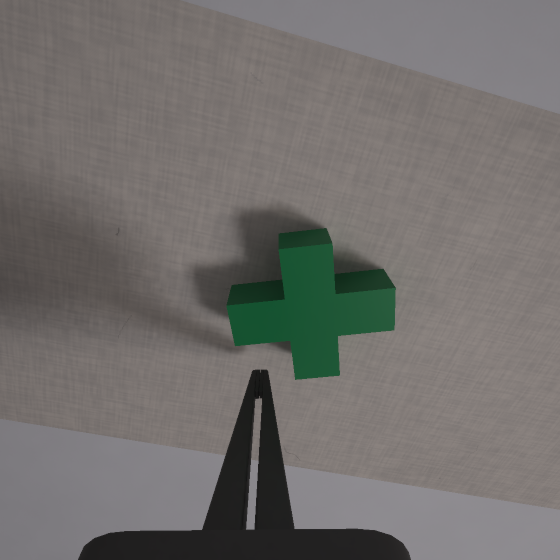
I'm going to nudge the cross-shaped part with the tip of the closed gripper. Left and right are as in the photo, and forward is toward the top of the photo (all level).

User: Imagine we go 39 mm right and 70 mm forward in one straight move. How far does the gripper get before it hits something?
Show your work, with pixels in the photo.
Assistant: Path of the gripper's tip: (260, 372) to (350, 238)
Height above the table: 12 mm to 12 mm
After 21 mm, a finger hits the cross-shaped part at (291, 348).
Answer: About 21 mm
